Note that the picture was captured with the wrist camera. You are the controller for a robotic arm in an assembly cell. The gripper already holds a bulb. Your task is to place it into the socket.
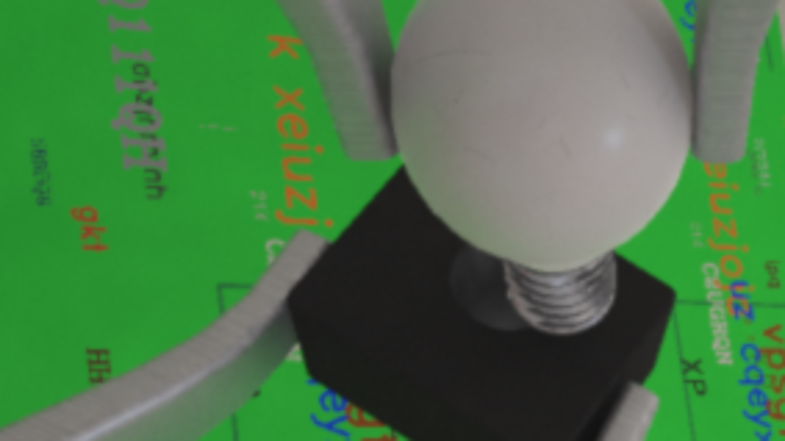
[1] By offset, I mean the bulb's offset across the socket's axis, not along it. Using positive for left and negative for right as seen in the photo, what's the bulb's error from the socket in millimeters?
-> -8.6 mm
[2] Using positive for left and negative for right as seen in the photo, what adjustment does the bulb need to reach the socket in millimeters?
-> +8.6 mm
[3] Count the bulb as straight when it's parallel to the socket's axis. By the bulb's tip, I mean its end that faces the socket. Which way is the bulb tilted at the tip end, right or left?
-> Right
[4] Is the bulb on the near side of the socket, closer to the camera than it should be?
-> Yes
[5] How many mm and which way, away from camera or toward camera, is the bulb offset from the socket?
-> 5.0 mm toward the camera.
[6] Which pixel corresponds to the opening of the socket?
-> [508, 279]
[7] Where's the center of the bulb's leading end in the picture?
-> [562, 289]
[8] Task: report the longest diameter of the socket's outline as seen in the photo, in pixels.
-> 115 px
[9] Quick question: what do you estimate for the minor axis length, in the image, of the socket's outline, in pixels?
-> 98 px
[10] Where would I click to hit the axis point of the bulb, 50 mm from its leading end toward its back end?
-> [536, 35]
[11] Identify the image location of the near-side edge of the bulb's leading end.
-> [558, 332]
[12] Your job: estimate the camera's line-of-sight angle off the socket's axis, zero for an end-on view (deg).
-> 33.3°
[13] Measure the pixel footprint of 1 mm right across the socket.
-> 6.3
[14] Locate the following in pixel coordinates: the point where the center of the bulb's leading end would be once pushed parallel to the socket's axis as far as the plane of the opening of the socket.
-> [559, 313]
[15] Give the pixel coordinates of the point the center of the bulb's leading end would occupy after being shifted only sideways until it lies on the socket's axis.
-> [509, 255]
